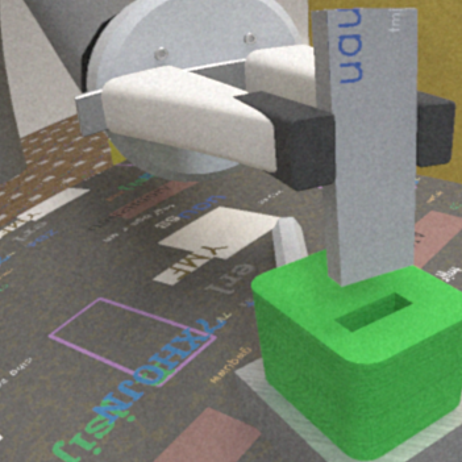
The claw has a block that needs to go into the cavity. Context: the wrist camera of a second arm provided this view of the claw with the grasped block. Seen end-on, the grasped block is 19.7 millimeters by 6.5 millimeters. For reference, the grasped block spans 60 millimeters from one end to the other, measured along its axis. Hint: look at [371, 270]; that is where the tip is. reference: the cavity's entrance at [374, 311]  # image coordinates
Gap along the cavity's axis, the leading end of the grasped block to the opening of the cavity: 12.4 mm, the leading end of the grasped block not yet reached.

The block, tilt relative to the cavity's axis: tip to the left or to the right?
right
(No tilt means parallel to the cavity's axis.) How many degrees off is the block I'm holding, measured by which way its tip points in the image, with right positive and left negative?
2°
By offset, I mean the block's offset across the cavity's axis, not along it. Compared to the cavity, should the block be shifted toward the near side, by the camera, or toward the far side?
Toward the far side, 1.0 mm.
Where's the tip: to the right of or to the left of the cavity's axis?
left
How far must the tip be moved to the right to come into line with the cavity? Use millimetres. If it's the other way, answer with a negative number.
0.9
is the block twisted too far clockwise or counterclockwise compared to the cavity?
clockwise
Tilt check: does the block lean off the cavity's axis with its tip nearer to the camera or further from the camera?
nearer
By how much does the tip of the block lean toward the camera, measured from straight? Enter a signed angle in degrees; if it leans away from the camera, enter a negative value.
2°
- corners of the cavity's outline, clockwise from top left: [333, 319], [395, 292], [414, 303], [351, 332]
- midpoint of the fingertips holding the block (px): [380, 141]
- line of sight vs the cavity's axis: 56 deg
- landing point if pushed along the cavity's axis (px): [370, 313]
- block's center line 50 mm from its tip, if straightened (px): [375, 57]
